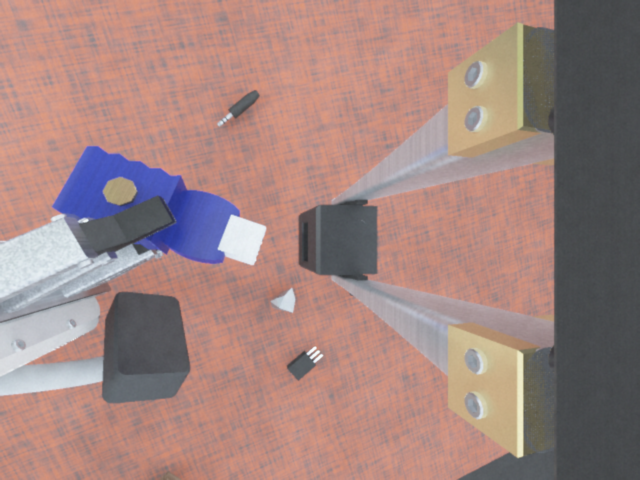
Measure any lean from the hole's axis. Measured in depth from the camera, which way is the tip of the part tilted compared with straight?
Toward the camera

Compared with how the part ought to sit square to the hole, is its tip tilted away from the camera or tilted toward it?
Toward it

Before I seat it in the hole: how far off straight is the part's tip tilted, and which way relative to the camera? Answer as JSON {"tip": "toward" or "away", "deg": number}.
{"tip": "toward", "deg": 4}

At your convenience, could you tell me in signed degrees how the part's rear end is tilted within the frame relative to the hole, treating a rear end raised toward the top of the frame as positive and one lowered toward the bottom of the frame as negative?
+19°

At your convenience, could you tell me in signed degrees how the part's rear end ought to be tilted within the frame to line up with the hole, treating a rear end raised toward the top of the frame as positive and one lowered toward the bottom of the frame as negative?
-19°

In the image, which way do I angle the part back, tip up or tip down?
Tip up

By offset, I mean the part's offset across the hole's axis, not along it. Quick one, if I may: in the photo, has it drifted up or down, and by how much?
Down, 2.3 mm
